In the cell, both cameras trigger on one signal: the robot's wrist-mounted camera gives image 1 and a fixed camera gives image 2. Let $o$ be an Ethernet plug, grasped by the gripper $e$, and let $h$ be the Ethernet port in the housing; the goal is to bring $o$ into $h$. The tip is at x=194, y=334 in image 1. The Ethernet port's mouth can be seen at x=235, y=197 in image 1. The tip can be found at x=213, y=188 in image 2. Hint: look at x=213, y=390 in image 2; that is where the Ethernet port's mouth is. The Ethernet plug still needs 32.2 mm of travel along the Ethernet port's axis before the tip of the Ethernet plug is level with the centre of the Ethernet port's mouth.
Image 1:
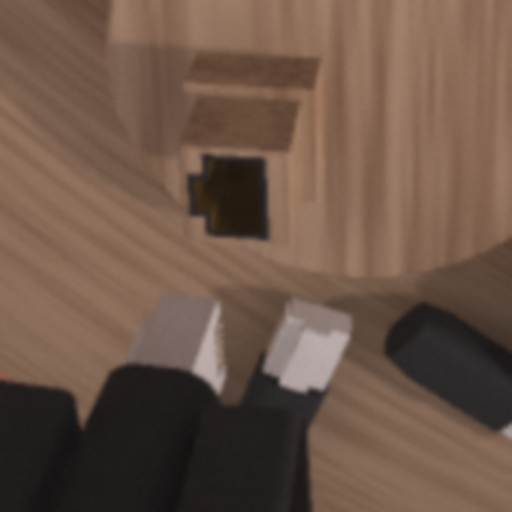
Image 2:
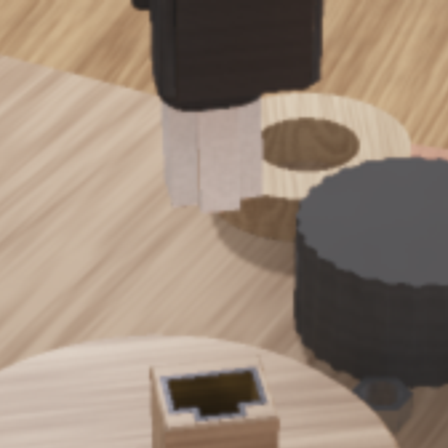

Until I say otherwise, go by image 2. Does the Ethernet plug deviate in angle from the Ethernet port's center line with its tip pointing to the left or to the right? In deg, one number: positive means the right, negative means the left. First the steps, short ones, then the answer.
Tip at x=213, y=188
10 mm back along its center line: x=211, y=120
If it were straight, that would be at x=212, y=118
The difference has a component of 1.3 px to the left
At about 7.99 px/mm, that's 1.3 / 7.99 = 0.2 mm
Its back end leans asin(0.2 / 10) = 1° that way, so its tip points to the right
Answer: 1
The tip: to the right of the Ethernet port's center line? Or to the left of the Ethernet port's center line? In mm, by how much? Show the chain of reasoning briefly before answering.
Tip at x=213, y=188, Ethernet port at x=213, y=390
Gap along the axis ≈ 32.2 mm
Pushed straight in, it lands at x=214, y=391
Its miss has a component of 1.3 px to the right
Scale that way ≈ 7.15 px/mm
Offset = 1.3 / 7.15 = 0.2 mm
Answer: Right, 0.2 mm
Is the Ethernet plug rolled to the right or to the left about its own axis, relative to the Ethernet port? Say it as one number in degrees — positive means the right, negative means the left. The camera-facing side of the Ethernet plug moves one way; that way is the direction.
1
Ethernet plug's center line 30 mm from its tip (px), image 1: x=131, y=499
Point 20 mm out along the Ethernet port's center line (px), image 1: x=212, y=277
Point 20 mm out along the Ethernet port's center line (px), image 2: x=212, y=268
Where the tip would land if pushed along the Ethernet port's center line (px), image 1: x=233, y=198
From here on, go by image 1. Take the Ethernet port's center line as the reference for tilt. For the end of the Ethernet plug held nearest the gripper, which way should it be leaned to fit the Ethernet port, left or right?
right
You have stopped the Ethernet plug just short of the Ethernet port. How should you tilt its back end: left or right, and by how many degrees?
Right, 3°
